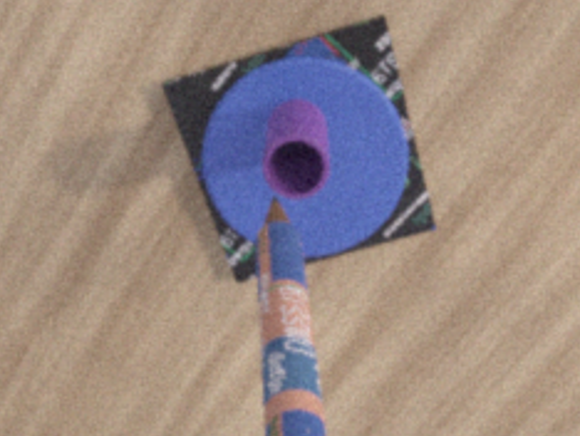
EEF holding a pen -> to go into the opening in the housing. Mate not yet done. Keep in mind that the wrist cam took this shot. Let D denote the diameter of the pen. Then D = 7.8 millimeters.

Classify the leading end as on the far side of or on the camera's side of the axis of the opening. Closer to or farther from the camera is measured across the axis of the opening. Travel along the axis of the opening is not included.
Camera's side
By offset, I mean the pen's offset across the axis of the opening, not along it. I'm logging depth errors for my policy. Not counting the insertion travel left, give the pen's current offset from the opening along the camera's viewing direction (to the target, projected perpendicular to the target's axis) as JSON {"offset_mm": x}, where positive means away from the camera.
{"offset_mm": -3.4}
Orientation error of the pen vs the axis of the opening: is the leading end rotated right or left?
Left
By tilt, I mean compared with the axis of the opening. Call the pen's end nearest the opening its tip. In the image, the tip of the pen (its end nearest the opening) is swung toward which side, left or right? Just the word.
left
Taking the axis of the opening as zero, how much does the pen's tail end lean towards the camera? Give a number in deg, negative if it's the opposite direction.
-9
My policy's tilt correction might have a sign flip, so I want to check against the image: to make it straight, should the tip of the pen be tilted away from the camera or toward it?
The tip should be tilted away from the camera.
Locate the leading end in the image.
(274, 197)
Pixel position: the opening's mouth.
(296, 168)
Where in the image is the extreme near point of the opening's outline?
(297, 140)
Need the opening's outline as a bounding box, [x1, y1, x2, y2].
[268, 140, 324, 194]
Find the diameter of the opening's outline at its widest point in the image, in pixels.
56 px
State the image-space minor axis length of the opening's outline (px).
54 px
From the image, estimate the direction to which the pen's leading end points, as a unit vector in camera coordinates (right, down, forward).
[-0.09, -0.61, 0.79]
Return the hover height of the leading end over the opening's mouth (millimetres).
27.8 mm
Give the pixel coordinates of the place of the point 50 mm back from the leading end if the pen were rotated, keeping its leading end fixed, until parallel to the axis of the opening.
(263, 330)
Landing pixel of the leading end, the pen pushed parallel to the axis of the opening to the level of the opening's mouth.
(278, 151)
